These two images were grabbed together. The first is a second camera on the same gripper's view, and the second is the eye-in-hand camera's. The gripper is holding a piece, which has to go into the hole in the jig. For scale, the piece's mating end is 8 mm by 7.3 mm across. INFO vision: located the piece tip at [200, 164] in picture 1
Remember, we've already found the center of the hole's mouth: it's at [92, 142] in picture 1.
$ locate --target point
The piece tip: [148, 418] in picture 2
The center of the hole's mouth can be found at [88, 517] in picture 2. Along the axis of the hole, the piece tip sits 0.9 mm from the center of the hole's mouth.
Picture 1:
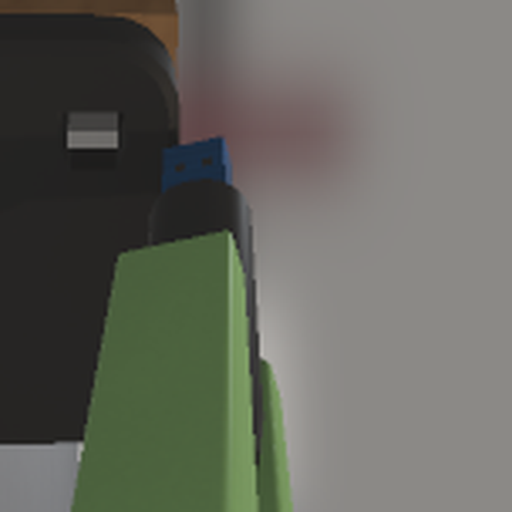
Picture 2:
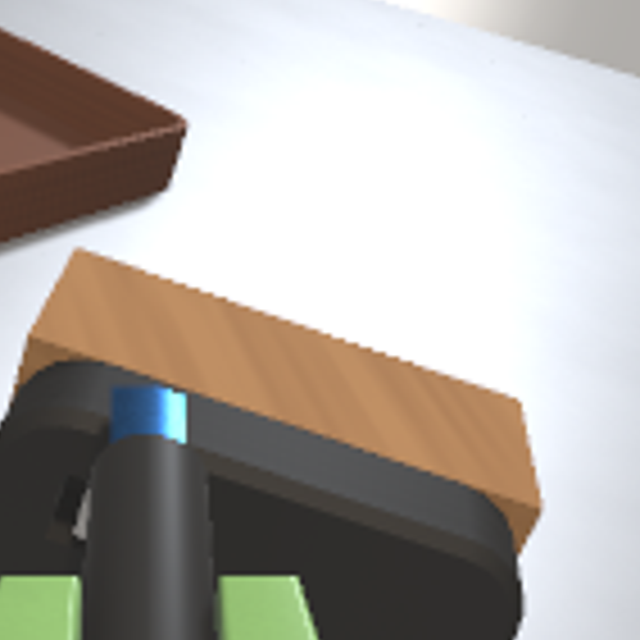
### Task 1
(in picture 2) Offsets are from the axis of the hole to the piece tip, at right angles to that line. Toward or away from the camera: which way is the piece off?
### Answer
Toward the camera

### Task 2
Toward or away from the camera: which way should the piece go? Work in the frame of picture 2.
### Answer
Away from the camera

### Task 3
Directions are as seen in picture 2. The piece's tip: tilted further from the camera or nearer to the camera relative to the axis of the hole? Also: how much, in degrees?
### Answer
nearer, 3°

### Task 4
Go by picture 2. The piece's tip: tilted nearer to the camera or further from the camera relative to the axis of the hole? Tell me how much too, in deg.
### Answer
nearer, 3°

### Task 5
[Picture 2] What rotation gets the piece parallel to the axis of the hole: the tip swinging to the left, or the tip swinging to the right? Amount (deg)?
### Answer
right, 9°

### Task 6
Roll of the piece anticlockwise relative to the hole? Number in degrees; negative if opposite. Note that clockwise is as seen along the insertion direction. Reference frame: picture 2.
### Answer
16

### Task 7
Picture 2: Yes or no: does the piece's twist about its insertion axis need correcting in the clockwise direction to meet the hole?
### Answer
Yes

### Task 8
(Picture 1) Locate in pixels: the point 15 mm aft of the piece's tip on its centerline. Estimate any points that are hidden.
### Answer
[200, 230]

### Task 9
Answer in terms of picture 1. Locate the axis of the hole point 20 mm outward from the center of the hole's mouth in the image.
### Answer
[88, 206]

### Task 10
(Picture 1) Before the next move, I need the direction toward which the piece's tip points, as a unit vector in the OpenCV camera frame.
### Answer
[-0.02, -0.62, 0.79]

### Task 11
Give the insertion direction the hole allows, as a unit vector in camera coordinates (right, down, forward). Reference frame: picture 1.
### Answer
[-0.08, -0.48, 0.87]

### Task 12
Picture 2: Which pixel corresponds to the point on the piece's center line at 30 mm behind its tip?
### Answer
[148, 603]

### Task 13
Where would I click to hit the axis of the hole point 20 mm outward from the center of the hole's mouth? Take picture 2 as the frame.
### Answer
[53, 619]

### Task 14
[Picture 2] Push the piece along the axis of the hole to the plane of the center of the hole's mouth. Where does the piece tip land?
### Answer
[149, 414]

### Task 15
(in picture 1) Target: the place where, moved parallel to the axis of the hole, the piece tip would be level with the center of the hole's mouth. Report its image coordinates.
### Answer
[200, 162]
